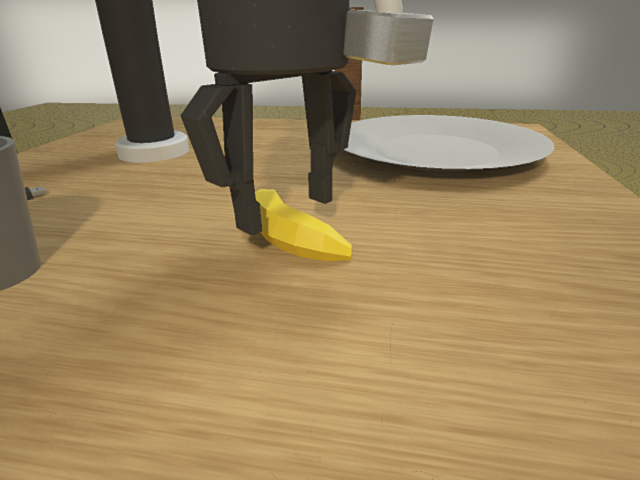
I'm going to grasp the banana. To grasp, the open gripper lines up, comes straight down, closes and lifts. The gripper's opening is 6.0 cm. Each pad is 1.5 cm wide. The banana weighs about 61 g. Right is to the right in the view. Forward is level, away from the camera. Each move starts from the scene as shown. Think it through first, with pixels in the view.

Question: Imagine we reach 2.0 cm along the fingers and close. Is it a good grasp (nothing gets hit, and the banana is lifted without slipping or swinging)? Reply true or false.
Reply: Open fingertips: (257, 252) and (317, 224)
Their height above the table: 0.6 cm
Way in: clear.
The fingers overlap it by 2.1 cm from their tips.
Width at the pads: 3.2 cm
Once gripped, the pads press on it head-on.
Weight: about 61 g
Center of mass: (282, 220), 1.8 cm horizontally from the middle of where it's gripped
The pads can hold that.
Answer: true

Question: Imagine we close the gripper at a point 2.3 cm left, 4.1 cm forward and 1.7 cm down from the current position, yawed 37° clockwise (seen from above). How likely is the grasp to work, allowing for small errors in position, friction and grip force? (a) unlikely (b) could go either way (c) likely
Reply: Open fingertips: (228, 215) and (300, 209)
Their height above the table: 0.9 cm
Way in: clear.
The fingers overlap it by 1.8 cm from their tips.
Width at the pads: 3.0 cm
Once gripped, the pads press on it head-on.
Weight: about 61 g
Center of mass: (282, 220), 3.1 cm horizontally from the middle of where it's gripped
The pads can hold that.
Answer: c

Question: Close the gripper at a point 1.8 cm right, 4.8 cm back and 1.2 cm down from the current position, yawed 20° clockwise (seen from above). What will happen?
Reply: Open fingertips: (265, 274) and (352, 251)
Their height above the table: 1.4 cm
Way in: clear.
Between the pads: nothing. They close 0.6 cm to the side of it.
Answer: The fingers miss it, and close on air.

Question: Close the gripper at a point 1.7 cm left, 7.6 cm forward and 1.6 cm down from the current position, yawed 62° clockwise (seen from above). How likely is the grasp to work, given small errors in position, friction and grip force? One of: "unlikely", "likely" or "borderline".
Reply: Open fingertips: (245, 192) and (306, 197)
Their height above the table: 1.1 cm
Way in: clear.
The fingers overlap it by 0.5 cm from their tips.
They meet a corner or a slope.
That's too steep for friction to hold.
Answer: unlikely

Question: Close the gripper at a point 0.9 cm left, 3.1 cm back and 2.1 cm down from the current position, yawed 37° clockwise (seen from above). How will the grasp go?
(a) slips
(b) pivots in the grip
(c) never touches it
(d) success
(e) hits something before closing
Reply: Open fingertips: (228, 265) and (316, 256)
Their height above the table: 0.5 cm
Way in: a finger hits the banana at (315, 227).
Answer: e
